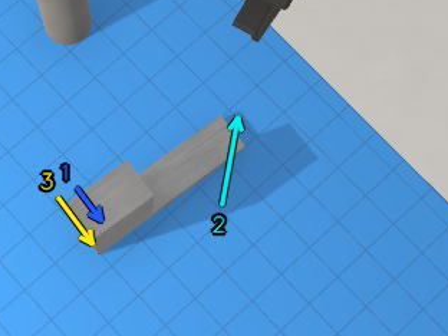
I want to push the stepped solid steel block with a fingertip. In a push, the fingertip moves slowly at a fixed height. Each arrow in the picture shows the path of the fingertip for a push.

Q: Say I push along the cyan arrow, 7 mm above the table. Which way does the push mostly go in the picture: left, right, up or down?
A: up

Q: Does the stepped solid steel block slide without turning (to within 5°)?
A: No.
